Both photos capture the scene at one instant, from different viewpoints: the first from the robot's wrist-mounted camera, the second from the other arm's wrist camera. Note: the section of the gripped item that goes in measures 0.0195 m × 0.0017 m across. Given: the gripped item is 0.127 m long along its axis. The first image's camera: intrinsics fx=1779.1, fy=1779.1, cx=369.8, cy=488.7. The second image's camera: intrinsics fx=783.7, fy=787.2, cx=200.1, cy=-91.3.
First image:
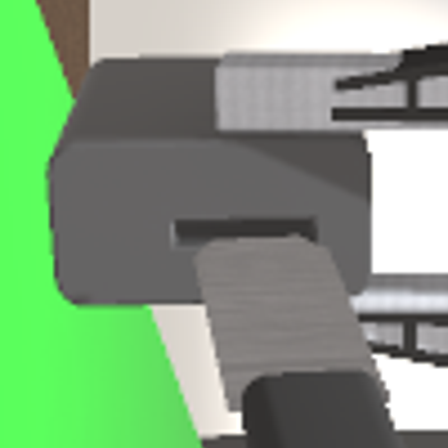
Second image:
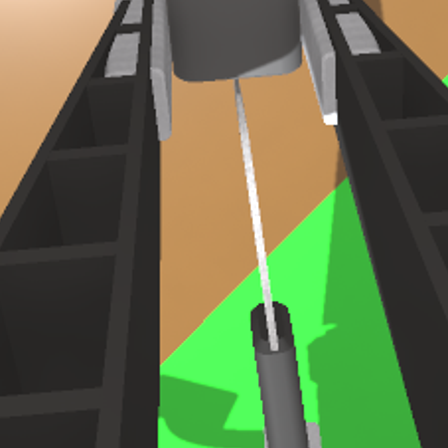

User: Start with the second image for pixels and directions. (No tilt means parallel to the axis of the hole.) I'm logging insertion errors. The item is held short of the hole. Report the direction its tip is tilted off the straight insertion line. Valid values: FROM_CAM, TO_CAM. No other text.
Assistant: FROM_CAM
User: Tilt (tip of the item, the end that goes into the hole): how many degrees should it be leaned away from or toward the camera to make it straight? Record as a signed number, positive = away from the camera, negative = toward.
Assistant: -6°
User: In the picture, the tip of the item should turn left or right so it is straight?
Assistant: right
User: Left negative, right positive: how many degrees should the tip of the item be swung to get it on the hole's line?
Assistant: 3°
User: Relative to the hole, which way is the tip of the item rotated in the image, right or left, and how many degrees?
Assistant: Left, 3 degrees
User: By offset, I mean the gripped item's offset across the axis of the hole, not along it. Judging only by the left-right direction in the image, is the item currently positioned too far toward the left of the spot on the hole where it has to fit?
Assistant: Yes
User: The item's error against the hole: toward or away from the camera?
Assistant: Toward
